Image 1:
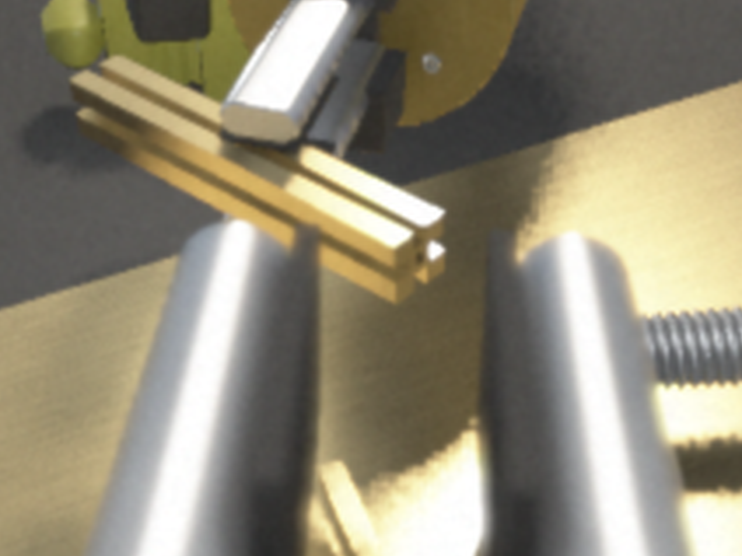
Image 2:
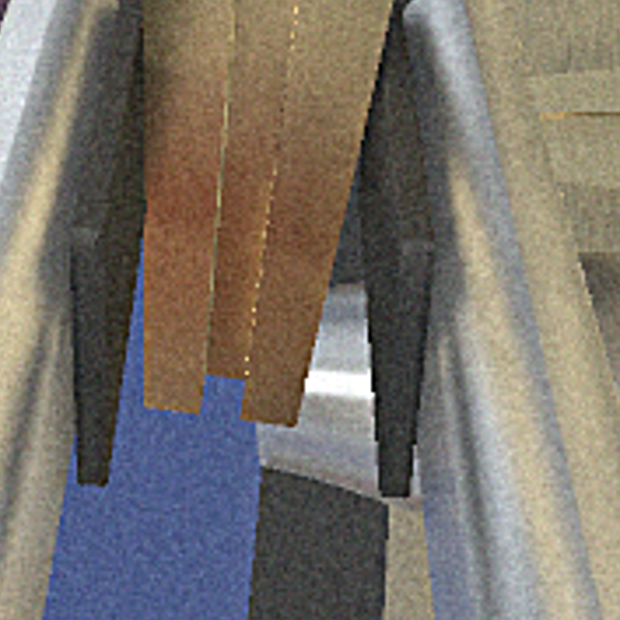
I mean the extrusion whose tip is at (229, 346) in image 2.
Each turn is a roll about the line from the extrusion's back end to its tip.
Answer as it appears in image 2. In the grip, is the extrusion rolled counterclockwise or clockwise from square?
clockwise

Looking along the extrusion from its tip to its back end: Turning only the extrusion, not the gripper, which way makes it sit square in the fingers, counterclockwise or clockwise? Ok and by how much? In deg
clockwise, 5°

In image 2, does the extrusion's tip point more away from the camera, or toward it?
away

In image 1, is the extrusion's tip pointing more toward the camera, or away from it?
toward
